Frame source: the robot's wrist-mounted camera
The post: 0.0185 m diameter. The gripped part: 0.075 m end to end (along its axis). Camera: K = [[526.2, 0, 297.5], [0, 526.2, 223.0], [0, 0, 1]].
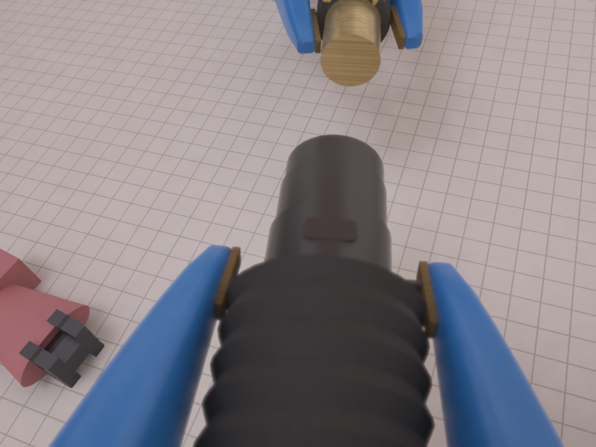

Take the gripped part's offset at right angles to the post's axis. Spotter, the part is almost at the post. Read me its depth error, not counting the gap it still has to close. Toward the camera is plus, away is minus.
-1.0 mm
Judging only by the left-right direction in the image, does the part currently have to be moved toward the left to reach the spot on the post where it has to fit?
No
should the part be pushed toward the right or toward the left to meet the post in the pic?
toward the right
